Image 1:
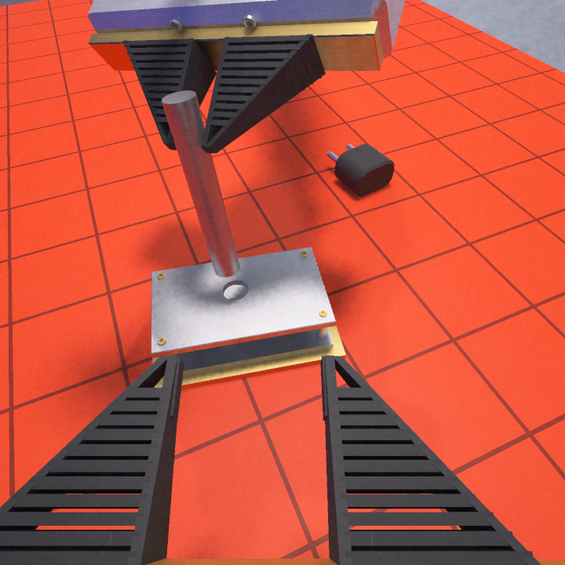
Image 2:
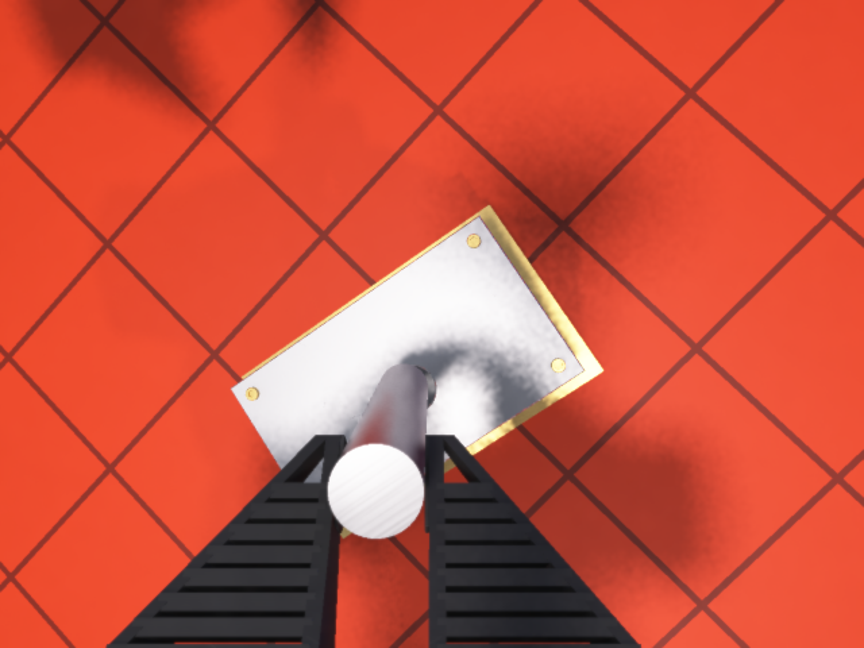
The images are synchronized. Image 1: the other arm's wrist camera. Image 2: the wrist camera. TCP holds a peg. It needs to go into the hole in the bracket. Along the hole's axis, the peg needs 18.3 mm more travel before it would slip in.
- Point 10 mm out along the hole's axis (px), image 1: [232, 277]
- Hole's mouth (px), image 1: [235, 289]
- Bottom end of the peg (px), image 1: [227, 268]
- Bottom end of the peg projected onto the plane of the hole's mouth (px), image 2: [415, 382]
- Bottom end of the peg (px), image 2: [403, 387]
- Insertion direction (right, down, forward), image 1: [0.03, 0.64, 0.76]
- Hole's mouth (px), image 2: [412, 389]
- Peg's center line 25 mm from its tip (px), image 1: [215, 228]
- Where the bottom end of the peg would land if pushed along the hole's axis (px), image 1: [231, 291]
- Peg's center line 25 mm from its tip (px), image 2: [398, 406]
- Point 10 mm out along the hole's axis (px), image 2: [406, 392]
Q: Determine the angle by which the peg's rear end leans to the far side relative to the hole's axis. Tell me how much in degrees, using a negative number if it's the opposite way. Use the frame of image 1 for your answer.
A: 8
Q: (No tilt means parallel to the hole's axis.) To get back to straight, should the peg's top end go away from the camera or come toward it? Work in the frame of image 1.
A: Toward
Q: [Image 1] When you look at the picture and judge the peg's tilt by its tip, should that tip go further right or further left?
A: The tip should go further left.
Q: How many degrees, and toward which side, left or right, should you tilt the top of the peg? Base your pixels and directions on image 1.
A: 4 degrees, right
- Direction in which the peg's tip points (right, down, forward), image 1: [0.13, 0.73, 0.67]
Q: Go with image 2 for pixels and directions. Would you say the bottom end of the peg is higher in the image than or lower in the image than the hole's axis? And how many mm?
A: 2.1 mm higher
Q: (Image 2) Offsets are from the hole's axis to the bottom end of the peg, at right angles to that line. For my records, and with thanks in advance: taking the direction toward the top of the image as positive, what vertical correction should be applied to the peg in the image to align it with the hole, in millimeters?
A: -2.1 mm
